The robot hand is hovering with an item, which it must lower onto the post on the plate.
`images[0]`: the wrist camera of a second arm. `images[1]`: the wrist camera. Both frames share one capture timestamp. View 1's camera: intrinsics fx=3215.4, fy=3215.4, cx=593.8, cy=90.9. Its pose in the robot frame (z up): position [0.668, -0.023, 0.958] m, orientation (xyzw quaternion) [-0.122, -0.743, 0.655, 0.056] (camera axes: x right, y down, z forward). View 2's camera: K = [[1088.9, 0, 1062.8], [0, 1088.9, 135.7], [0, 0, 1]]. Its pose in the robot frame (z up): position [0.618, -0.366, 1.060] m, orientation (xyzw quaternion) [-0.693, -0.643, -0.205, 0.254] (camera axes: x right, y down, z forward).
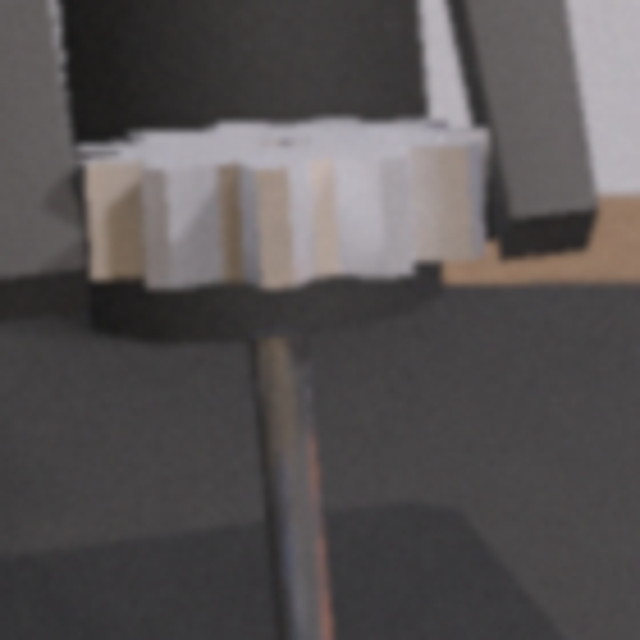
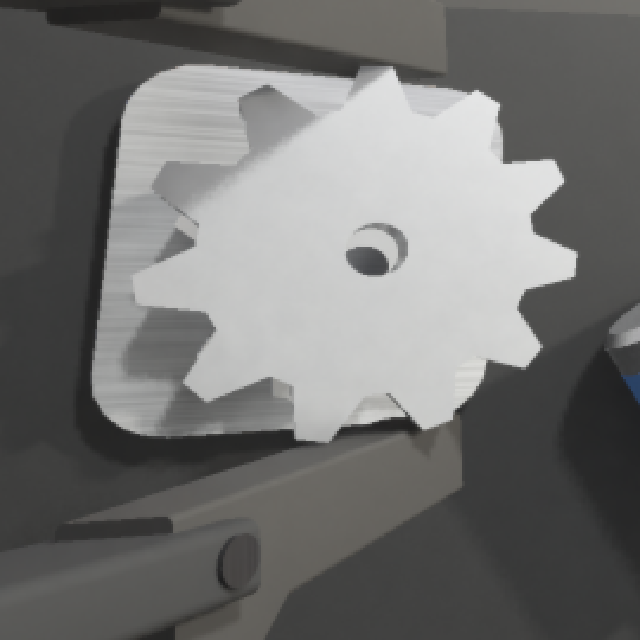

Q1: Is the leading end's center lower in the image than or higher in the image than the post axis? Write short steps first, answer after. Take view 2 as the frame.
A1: Leading end at [369, 253], post at [362, 268]
Gap along the axis ≈ 8.2 mm
Pushed straight on, it lands at [362, 254]
Its miss has a component of 14.3 px up in the image
Scale that way ≈ 7.7 px/mm
Offset = 14.3 / 7.7 = 1.9 mm
Answer: higher

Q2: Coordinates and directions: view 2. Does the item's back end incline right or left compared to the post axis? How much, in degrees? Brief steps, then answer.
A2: Leading end at [369, 253]
10 mm back along its center line: [375, 250]
If it were straight, that would be at [378, 253]
The difference has a component of 2.8 px left
At about 9.96 px/mm, that's 2.8 / 9.96 = 0.3 mm
Its back end leans asin(0.3 / 10) = 2° that way, so its leading end points right
Answer: 2° left

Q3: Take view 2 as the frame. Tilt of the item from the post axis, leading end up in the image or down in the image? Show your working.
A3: Leading end at [369, 253]
10 mm back along its center line: [375, 250]
If it were straight, that would be at [378, 253]
The difference has a component of 3.2 px up in the image
At about 8.55 px/mm, that's 3.2 / 8.55 = 0.4 mm
Its back end leans asin(0.4 / 10) = 2° that way, so its leading end points down in the image
Answer: down
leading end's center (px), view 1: [287, 253]
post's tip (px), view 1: [276, 332]
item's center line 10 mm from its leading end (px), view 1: [282, 158]
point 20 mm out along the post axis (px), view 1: [259, 143]
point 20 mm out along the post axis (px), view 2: [380, 269]
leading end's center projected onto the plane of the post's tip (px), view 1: [294, 330]

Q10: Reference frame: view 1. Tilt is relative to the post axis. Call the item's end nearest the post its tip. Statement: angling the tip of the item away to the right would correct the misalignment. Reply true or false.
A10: true

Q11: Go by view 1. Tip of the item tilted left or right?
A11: Left
